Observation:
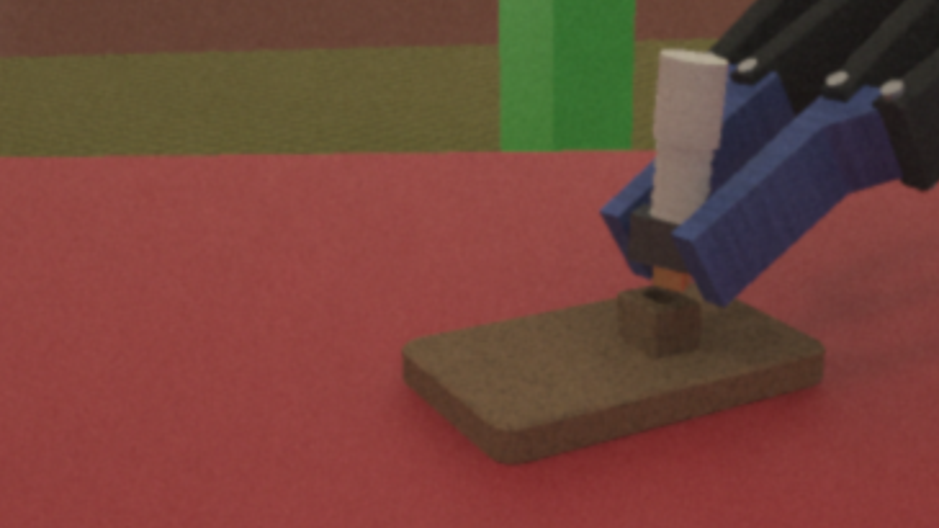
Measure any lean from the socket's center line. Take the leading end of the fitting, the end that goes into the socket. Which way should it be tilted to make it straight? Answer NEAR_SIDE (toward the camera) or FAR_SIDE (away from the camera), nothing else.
NEAR_SIDE
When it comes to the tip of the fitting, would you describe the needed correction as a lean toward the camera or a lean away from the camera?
Toward
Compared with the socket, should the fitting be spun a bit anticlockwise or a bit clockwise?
clockwise
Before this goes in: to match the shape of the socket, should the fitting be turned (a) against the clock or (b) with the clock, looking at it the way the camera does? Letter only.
b
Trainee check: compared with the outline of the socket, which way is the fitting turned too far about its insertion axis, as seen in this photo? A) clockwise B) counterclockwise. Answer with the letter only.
B
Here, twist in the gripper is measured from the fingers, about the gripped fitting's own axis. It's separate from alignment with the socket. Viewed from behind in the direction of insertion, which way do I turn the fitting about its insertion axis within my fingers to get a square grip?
Clockwise
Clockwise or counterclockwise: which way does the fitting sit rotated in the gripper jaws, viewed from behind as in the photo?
Counterclockwise
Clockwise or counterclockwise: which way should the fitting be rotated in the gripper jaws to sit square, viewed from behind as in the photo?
Clockwise
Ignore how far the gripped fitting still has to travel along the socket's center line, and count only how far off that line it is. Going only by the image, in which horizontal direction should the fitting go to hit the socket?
Leftward
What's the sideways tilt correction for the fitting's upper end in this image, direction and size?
Left, 4°
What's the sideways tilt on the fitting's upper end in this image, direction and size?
Right, 4°
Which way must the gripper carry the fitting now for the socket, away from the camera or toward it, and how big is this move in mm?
Away from the camera, 6.6 mm.
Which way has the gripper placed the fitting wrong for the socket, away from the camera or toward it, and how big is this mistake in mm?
Toward the camera, 6.6 mm.
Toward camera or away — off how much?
6.6 mm toward the camera.
